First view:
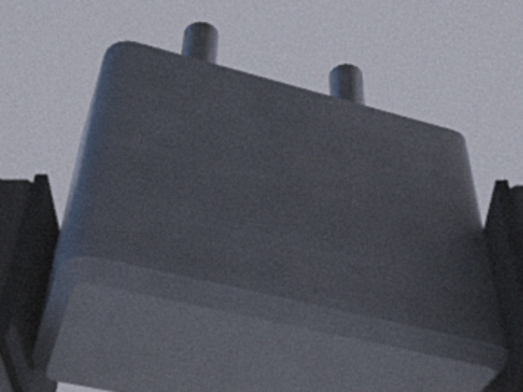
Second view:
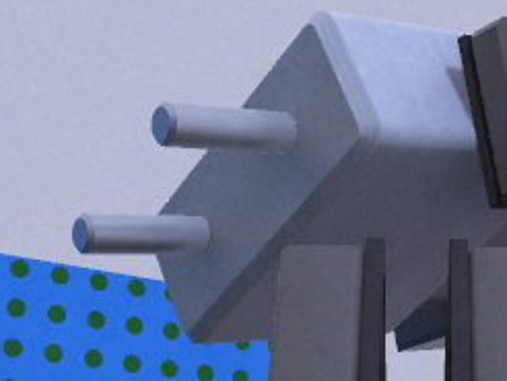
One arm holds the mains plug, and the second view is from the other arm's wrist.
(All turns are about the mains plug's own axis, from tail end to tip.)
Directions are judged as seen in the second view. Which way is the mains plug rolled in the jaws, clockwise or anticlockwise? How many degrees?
Anticlockwise, 19°
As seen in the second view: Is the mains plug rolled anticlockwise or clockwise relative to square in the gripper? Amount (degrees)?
Anticlockwise, 19°
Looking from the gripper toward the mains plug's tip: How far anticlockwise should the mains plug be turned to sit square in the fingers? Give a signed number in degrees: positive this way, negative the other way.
19
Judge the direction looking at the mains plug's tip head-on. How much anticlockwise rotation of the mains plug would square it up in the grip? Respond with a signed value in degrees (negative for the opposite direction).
-19
